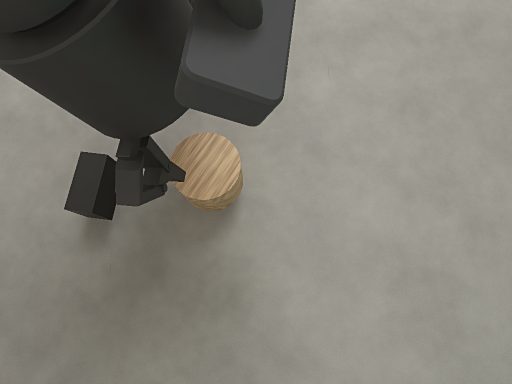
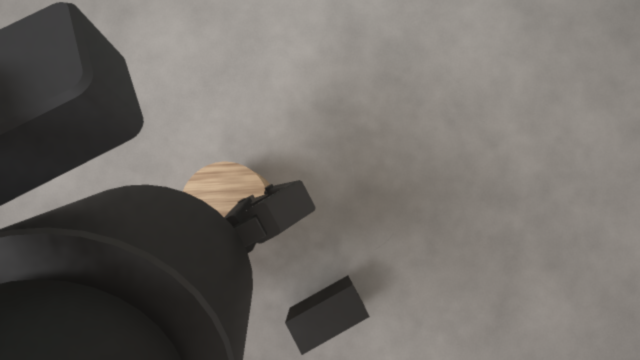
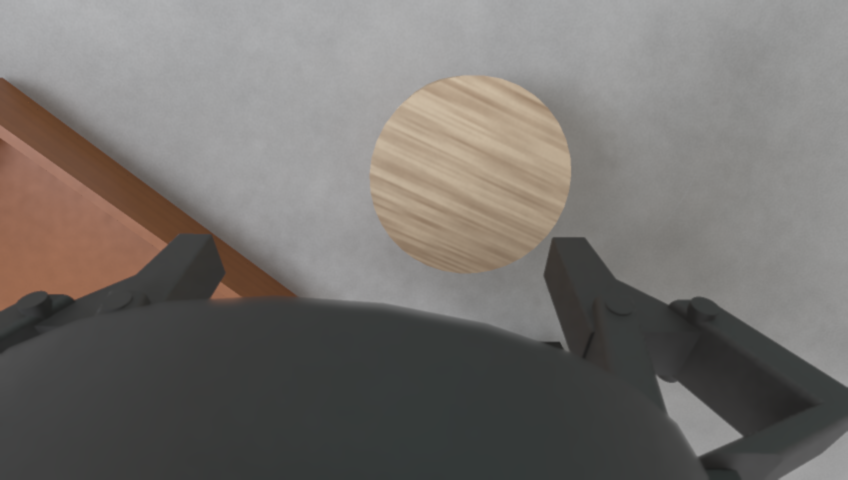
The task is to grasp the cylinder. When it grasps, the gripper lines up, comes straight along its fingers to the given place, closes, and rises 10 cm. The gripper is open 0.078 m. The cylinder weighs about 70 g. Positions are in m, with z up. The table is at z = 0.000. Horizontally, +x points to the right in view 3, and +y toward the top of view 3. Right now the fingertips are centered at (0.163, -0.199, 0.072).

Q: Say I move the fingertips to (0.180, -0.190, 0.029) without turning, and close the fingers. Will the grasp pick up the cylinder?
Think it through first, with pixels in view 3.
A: Open fingertips: (328, 177) and (568, 179)
Their height above the table: 0.029 m
Way in: clear.
The fingers overlap it by 0.017 m from their tips.
Width at the pads: 0.057 m
Once gripped, the pads press on it head-on.
Weight: about 70 g
Center of mass: (463, 167)
The pads can hold that.
Answer: Yes

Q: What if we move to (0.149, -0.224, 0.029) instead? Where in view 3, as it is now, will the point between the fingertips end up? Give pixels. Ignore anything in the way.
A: (359, 272)

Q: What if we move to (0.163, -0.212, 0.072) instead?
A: (384, 301)

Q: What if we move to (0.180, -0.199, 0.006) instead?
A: (443, 188)

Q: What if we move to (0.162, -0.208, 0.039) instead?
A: (393, 239)

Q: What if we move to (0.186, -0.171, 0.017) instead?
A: (465, 115)

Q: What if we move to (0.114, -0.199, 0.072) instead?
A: (179, 255)

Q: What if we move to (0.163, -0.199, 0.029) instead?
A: (395, 204)
